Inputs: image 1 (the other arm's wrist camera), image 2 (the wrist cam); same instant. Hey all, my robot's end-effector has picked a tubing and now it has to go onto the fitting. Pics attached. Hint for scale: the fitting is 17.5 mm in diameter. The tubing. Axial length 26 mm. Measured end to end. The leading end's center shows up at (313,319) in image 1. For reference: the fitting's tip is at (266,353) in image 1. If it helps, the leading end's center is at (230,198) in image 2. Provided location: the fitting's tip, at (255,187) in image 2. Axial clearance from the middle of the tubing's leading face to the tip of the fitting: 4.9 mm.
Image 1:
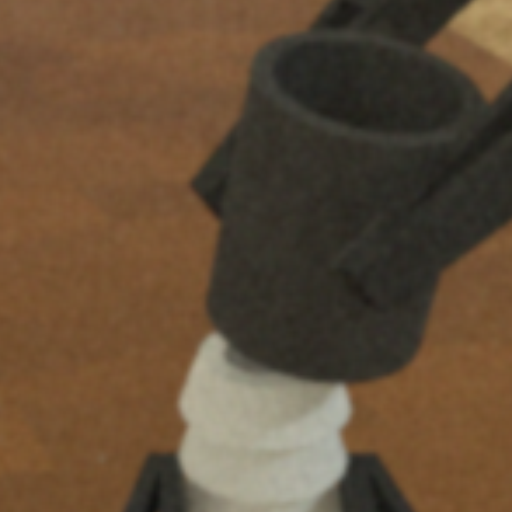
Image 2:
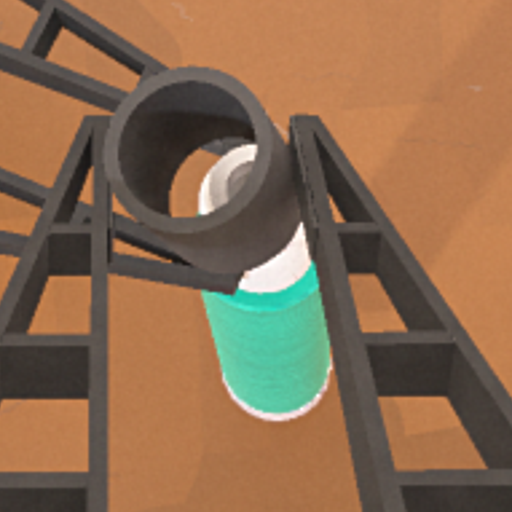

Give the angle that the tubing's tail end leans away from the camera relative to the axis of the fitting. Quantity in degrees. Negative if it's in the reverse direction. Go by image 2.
-4

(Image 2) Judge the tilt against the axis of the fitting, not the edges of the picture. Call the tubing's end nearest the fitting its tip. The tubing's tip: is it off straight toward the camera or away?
Away, by 4°.
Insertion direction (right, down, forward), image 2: [0.13, 0.42, 0.90]

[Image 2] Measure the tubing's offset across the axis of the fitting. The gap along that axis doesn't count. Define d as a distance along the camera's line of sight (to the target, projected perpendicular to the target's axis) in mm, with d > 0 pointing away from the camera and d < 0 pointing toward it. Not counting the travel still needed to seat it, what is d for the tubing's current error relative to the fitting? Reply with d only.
-2.8
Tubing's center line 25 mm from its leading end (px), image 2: (188,150)
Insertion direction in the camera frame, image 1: [0.00, 0.86, 0.50]
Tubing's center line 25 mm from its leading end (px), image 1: (366,96)

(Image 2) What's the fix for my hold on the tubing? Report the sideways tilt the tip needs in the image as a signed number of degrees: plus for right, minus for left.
-10°

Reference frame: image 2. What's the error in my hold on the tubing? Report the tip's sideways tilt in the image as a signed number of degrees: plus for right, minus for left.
10°
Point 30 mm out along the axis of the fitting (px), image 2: (246,108)
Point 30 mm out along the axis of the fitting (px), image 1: (277,73)
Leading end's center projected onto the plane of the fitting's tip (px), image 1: (311,362)
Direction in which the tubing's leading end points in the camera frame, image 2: [0.29, 0.33, 0.90]
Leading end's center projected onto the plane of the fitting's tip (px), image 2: (232,209)
